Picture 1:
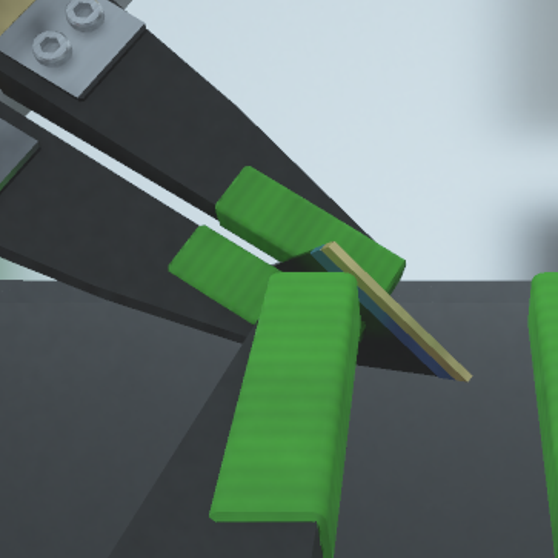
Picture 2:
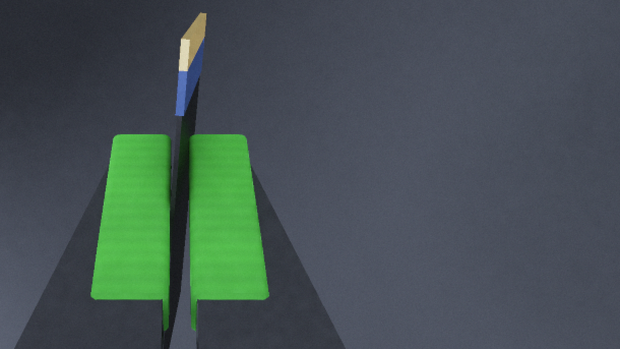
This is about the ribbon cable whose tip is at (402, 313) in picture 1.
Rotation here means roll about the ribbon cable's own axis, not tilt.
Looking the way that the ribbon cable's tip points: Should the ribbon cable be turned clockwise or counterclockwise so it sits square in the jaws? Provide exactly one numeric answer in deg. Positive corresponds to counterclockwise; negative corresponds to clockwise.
-7.2
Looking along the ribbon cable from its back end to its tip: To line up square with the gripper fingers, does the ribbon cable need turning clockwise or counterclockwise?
Clockwise
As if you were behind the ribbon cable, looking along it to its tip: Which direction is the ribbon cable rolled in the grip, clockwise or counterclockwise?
Counterclockwise
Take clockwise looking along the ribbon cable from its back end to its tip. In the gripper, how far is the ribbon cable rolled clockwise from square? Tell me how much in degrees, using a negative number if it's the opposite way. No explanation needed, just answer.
-7.2
